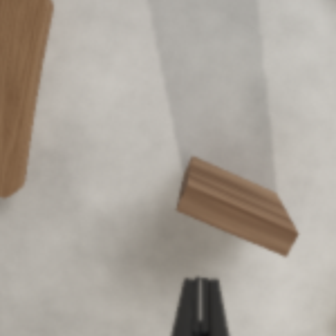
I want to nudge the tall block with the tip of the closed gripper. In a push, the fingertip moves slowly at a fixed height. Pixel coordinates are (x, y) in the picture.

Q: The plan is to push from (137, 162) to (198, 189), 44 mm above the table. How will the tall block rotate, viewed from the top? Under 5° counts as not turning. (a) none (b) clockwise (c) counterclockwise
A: a

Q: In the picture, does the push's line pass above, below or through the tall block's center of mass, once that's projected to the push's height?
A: Through it

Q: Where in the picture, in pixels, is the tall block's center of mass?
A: (233, 200)

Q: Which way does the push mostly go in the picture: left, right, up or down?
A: right
